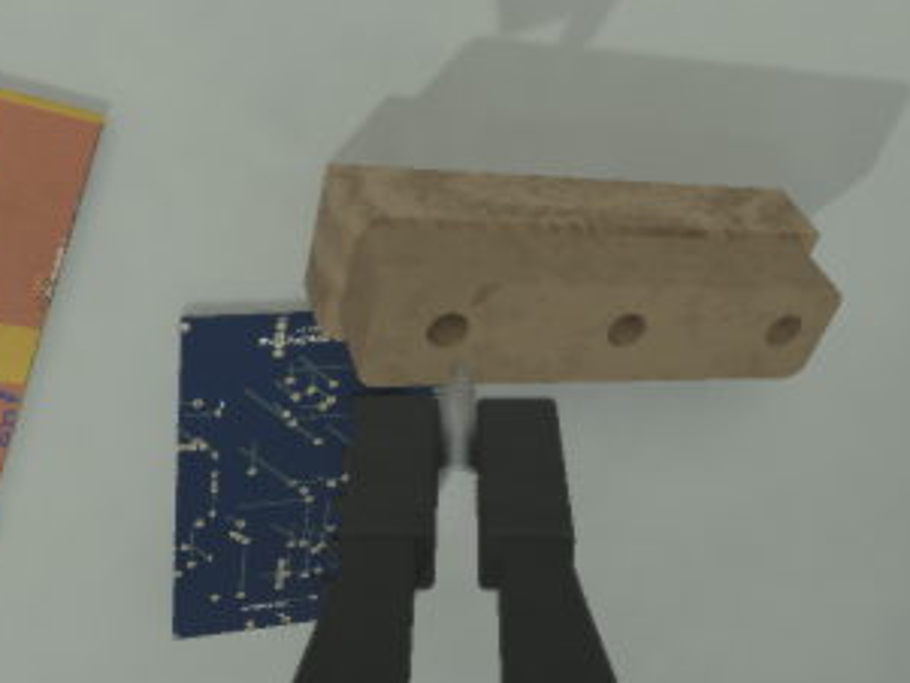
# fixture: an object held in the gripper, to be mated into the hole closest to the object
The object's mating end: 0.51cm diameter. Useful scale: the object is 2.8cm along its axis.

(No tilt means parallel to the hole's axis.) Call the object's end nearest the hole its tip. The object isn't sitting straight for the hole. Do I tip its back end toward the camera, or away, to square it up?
Away

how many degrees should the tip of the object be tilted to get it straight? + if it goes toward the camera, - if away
+6°

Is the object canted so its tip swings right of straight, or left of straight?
Right

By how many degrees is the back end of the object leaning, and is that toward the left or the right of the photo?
16°, toward the left.

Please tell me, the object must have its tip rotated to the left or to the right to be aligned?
To the left.
